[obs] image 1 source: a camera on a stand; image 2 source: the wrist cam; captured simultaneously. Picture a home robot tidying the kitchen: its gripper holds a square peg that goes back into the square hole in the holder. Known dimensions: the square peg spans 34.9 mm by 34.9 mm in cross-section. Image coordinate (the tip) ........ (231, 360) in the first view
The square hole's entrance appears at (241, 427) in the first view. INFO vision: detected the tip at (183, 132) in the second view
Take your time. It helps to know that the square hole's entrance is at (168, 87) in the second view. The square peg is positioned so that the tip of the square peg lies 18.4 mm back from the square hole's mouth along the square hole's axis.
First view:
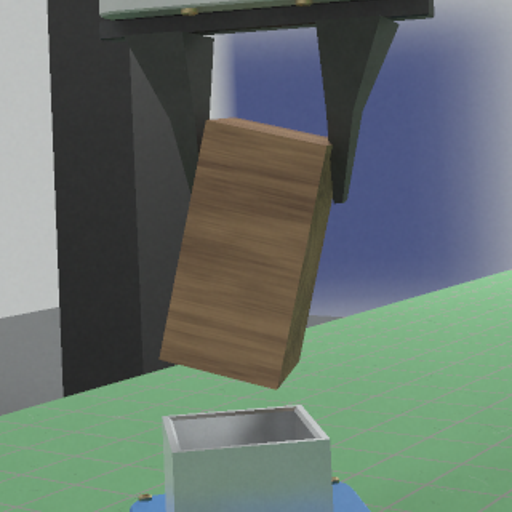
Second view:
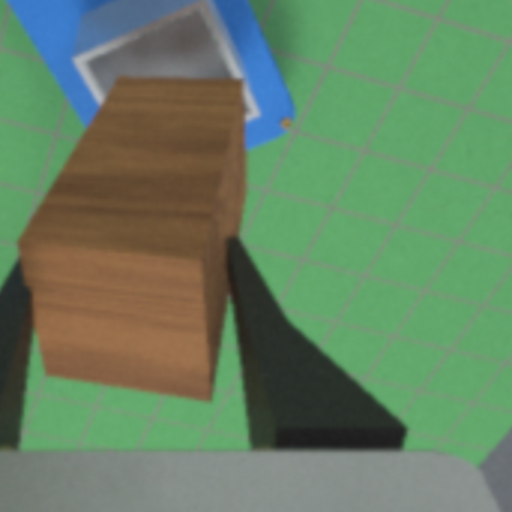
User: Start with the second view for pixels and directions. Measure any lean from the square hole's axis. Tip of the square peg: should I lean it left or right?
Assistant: Left.
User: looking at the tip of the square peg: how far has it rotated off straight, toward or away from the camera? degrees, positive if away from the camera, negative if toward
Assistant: +2°
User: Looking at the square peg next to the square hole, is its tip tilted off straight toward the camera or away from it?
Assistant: Its tip is tilted off away from the camera.
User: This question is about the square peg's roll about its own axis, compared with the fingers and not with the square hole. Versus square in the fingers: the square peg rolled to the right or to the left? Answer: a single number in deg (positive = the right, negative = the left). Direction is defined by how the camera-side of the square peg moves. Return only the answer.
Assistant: -6
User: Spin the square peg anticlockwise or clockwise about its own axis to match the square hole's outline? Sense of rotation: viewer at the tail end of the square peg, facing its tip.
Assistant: anticlockwise
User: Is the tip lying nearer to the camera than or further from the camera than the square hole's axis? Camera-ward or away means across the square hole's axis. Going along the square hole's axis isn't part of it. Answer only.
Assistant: further
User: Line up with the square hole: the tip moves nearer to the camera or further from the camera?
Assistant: nearer
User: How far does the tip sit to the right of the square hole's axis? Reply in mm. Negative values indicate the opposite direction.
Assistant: 3.1
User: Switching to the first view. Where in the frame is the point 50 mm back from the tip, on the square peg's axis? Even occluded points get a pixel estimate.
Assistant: (264, 195)
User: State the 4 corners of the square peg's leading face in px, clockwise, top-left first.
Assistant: (159, 359), (192, 334), (299, 361), (277, 390)
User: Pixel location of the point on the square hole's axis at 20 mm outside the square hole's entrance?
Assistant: (238, 358)
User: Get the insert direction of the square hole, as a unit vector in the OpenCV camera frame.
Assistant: [0.04, 1.00, -0.02]
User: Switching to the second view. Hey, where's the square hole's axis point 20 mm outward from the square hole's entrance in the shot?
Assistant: (171, 122)
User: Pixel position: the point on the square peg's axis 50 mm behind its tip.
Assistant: (141, 253)
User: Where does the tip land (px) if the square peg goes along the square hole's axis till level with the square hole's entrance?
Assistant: (179, 100)
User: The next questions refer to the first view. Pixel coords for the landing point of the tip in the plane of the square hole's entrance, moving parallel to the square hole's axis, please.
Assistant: (234, 422)
